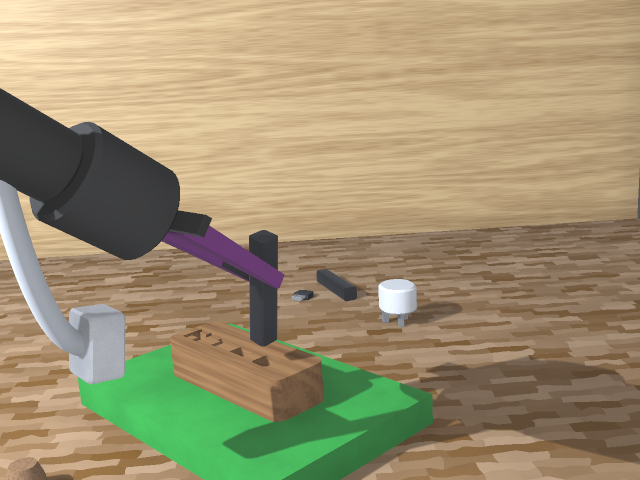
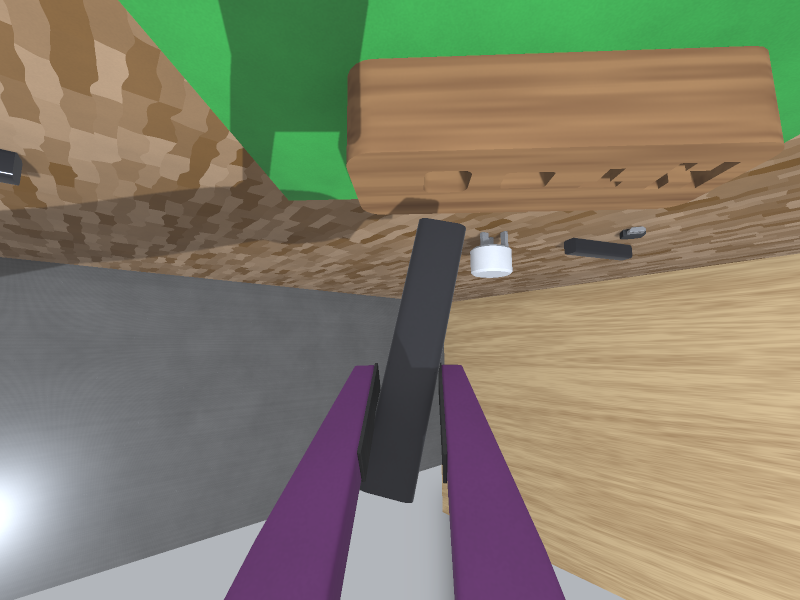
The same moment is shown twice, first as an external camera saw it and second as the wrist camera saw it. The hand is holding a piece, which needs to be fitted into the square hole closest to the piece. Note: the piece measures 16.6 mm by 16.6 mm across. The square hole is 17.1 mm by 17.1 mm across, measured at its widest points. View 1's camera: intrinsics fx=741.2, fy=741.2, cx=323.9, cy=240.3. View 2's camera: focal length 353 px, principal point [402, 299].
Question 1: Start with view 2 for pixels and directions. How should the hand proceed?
Tilt the piece's back end 12° right and 7° away from the camera, pivoting on its leading end. Turn it 3° clockwise, as seen from its back end. Shift the piece 2.3 mm right and 2.7 mm away from the camera. Then push it straight in.
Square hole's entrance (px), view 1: [265, 360]
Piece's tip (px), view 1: [263, 338]
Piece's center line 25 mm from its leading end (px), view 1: [263, 310]
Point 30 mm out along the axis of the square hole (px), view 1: [262, 324]
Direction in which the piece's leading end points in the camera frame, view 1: [-0.04, 0.89, 0.45]
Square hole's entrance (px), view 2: [446, 182]
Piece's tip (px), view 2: [441, 231]
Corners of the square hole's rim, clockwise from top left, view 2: [424, 171], [473, 170], [466, 191], [423, 192]
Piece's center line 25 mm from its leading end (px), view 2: [427, 297]
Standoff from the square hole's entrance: 19.7 mm
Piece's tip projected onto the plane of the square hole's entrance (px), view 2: [440, 179]
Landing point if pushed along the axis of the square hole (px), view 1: [265, 362]
